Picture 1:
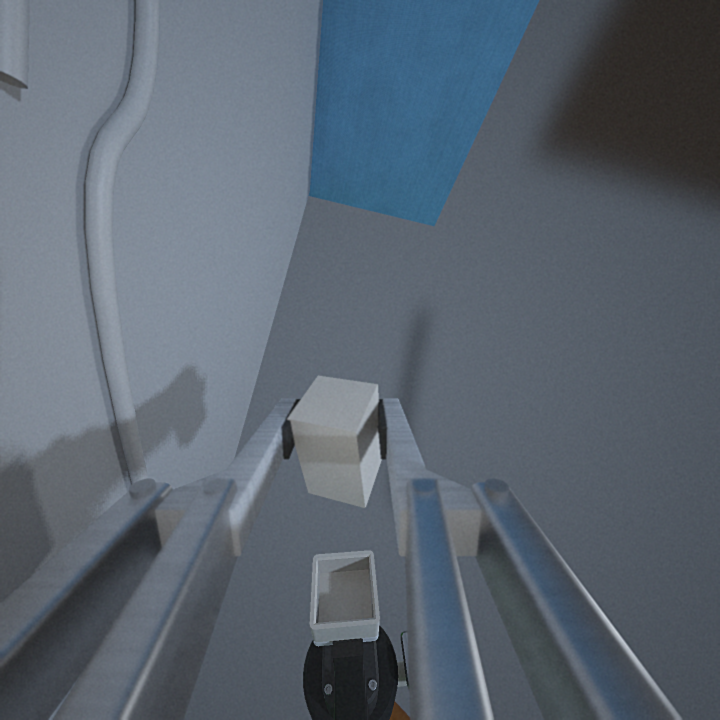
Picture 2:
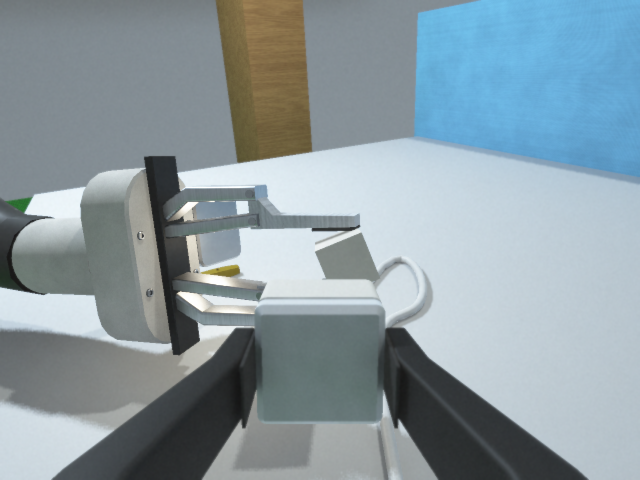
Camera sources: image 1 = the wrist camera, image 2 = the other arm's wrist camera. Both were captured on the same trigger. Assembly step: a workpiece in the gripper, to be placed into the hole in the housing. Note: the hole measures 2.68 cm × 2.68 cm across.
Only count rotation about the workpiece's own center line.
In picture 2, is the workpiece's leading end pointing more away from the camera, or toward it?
toward
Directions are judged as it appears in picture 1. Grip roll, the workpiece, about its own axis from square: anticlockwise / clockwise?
clockwise
